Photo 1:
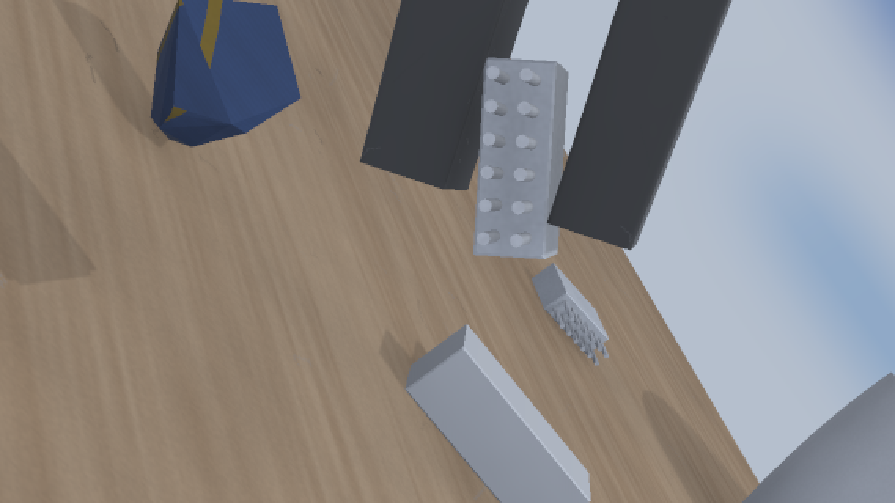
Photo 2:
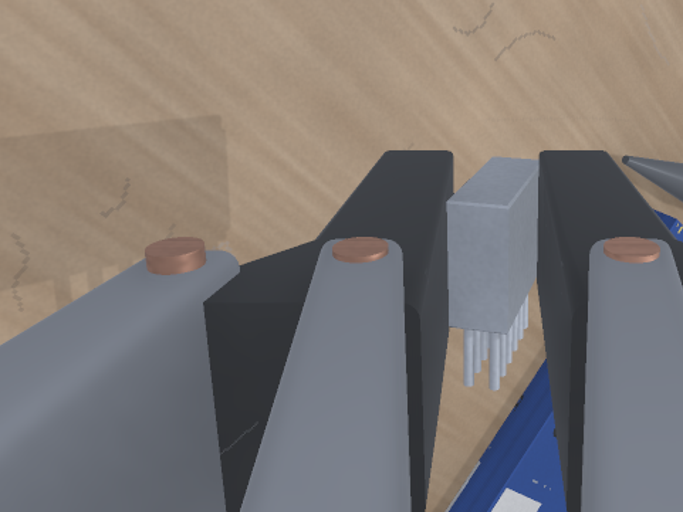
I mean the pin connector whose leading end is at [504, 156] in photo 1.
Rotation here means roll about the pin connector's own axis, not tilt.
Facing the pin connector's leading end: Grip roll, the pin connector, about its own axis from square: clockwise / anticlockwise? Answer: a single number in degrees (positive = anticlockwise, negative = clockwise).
14

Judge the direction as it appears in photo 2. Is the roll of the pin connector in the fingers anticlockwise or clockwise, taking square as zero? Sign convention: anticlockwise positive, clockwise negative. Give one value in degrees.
-14
